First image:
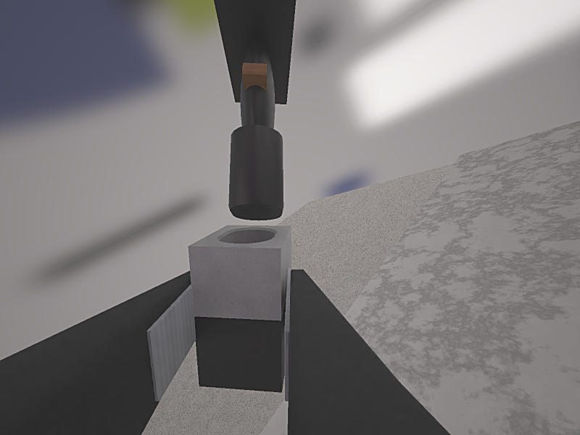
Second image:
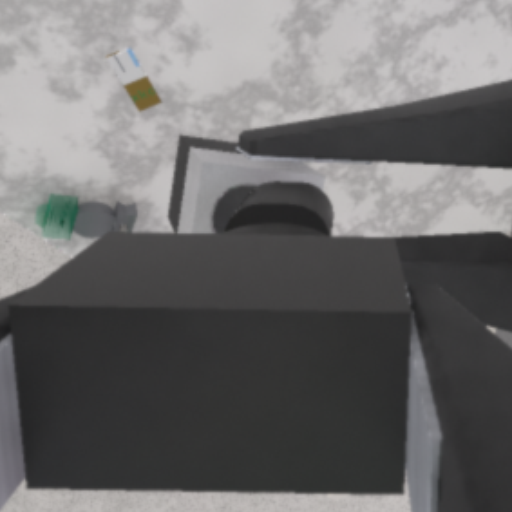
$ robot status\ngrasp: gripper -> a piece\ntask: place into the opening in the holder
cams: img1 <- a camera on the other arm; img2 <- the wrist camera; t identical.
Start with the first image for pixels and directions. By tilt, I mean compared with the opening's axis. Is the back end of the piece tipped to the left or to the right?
right
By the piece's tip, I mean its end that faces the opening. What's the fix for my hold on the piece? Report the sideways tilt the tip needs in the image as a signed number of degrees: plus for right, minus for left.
2°
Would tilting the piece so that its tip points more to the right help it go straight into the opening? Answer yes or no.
yes
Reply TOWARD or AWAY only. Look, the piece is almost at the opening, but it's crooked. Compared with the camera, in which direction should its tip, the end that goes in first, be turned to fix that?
AWAY
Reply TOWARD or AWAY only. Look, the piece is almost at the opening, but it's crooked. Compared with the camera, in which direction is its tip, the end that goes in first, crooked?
TOWARD
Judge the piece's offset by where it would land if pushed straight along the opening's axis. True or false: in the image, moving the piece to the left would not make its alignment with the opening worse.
True
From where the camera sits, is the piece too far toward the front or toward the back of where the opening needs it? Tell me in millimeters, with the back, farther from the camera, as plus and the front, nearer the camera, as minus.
-5.9 mm
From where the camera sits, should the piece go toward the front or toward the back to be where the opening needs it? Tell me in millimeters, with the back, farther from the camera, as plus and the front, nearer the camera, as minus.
+5.9 mm
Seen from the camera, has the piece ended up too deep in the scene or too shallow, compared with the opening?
Too shallow
